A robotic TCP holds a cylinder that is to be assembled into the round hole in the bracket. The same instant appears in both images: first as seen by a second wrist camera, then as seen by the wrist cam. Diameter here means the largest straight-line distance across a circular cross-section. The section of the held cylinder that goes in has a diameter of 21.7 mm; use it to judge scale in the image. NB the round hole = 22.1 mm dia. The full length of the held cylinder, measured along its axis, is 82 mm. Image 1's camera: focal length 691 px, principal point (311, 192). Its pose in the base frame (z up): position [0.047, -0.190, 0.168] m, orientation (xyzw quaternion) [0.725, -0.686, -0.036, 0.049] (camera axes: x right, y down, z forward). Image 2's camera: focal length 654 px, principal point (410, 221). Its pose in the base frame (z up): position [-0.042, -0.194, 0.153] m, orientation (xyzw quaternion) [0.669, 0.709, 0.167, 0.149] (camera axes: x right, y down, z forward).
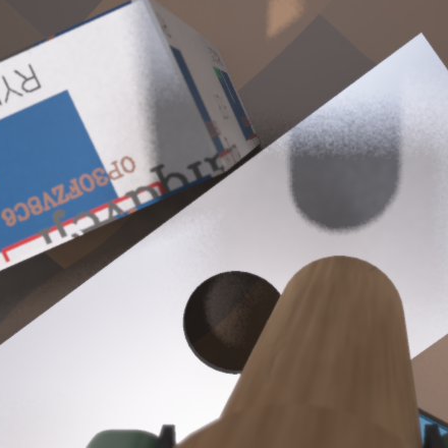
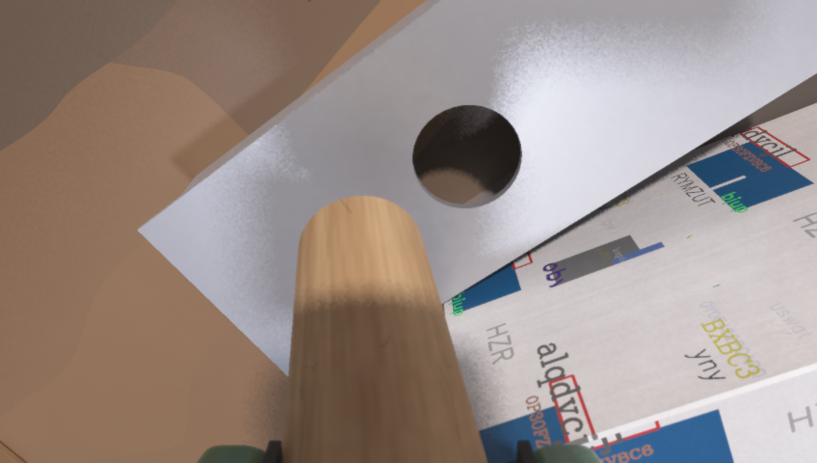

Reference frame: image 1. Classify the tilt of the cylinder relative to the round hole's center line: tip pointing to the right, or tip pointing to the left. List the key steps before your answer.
Tip at (341, 314)
30 mm back along its center line: (329, 381)
If it were straight, that would be at (354, 382)
The difference has a component of 24.2 px to the left
At about 7.65 px/mm, that's 24.2 / 7.65 = 3.2 mm
Its rear end leans asin(3.2 / 30) = 6° that way, so its tip points to the right
Final answer: right
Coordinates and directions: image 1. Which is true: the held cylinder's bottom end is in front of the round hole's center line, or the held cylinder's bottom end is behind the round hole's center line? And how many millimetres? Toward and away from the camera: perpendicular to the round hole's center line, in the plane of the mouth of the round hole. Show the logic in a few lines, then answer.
Image 1: tip at (341, 314), round hole at (236, 323)
Image 2: tip at (360, 247), round hole at (467, 158)
Let g be the gap along the axis, d the offset away from image 1's camera, and s the offset to the right in image 1
s ≈ 19.6 mm
In image 1 it looks -6.4 mm out along the axis: 0.31 g + 0.93 d - 0.2 s = -6.4
In image 2 it looks 10.3 mm out along the axis: 0.36 g - 0.87 d - 0.33 s = 10.3
Solving: g = 22.2 mm, d = -10.1 mm
Final answer: 10.1 mm in front
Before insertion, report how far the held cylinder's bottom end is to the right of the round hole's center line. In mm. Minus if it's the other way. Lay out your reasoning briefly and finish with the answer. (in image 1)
Tip at (341, 314), round hole at (236, 323)
Gap along the axis ≈ 22.0 mm
Pushed straight in, it lands at (335, 282)
Its miss has a component of 95.1 px to the right
Scale that way ≈ 4.86 px/mm
Offset = 95.1 / 4.86 = 19.6 mm
Final answer: +19.6
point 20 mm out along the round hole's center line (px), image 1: (225, 357)
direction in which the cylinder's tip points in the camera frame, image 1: [0.09, -0.12, 0.99]
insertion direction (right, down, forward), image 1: [-0.01, -0.12, 0.99]
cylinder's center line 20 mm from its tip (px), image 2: (367, 311)
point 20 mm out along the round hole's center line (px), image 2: (477, 199)
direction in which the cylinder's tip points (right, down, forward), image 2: [-0.12, -0.43, 0.89]
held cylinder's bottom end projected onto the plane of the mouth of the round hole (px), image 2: (366, 197)
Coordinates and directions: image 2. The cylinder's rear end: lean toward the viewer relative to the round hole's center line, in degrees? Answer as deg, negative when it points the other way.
0
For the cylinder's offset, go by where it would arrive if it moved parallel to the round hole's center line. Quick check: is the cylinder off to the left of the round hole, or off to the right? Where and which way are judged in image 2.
It's off to the left.
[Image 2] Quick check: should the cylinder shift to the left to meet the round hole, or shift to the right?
It should shift to the right.
